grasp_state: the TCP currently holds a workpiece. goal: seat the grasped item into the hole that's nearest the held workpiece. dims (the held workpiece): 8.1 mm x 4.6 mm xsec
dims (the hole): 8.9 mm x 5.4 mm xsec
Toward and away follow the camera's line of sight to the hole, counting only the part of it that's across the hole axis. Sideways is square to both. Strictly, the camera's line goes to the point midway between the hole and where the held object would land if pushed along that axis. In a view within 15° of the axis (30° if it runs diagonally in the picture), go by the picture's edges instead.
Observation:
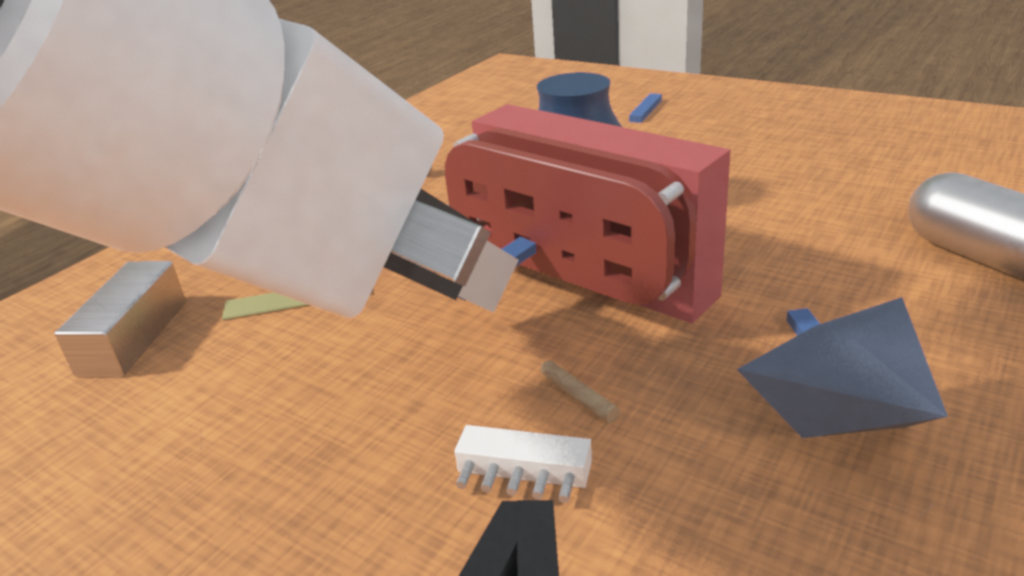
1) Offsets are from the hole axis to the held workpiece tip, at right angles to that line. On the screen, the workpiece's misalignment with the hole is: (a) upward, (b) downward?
(b) downward
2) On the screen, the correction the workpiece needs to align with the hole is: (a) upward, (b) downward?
(a) upward
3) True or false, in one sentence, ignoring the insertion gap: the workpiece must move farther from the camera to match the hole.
True, it must move farther from the camera.
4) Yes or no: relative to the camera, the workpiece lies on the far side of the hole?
No
